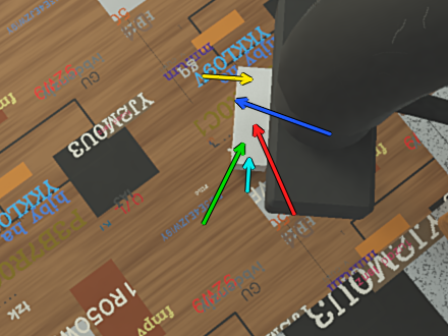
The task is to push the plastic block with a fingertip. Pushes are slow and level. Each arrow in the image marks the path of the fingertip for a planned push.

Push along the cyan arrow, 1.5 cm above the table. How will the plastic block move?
It slides along with almost no turn.
